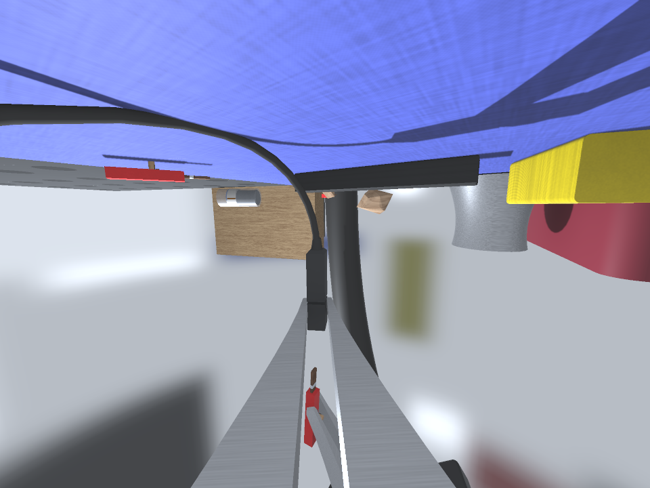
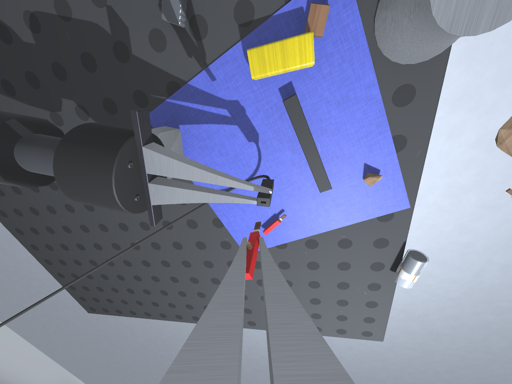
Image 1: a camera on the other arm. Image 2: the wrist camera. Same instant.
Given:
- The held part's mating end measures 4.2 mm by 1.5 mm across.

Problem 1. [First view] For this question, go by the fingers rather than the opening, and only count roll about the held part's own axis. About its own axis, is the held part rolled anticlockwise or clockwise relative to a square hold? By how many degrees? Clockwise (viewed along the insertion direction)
Hard to tell from this view: probably between 2° clockwise and 49° anticlockwise. A closer look or another angle would help.

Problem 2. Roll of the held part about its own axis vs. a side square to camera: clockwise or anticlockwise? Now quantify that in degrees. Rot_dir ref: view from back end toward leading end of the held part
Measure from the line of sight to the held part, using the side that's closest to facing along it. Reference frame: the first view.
Hard to tell from this view: somewhere between 20° clockwise and 42° anticlockwise. I'd look again from closer, or from another side.

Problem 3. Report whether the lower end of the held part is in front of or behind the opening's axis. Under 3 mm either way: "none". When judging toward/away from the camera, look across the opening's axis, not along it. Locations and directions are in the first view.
none

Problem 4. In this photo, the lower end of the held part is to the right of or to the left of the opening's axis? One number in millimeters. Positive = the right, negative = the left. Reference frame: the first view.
-2.5

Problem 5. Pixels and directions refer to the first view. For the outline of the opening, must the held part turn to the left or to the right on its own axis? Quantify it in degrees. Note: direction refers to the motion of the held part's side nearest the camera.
Hard to tell from this view: somewhere between 4° left and 47° right. A closer look or another angle would help.

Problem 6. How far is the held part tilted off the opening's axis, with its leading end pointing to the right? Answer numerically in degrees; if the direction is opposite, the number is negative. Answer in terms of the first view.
3

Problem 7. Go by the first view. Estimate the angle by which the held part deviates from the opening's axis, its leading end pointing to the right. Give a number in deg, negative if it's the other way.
3
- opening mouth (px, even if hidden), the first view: (317, 325)
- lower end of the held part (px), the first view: (313, 369)
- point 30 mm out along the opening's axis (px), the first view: (318, 373)
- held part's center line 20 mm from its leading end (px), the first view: (312, 399)
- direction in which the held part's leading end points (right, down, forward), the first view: [0.05, -0.98, -0.17]
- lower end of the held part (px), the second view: (258, 222)
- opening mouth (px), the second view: (263, 202)
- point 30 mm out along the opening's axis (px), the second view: (258, 222)
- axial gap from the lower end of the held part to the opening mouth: 27.1 mm
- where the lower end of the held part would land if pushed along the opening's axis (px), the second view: (263, 204)
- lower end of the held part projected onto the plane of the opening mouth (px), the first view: (313, 325)

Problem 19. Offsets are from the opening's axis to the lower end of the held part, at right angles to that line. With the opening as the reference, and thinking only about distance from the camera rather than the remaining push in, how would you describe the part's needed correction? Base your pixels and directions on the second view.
Closer to the camera

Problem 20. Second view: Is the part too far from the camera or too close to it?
Too far from the camera, by 2.5 mm.
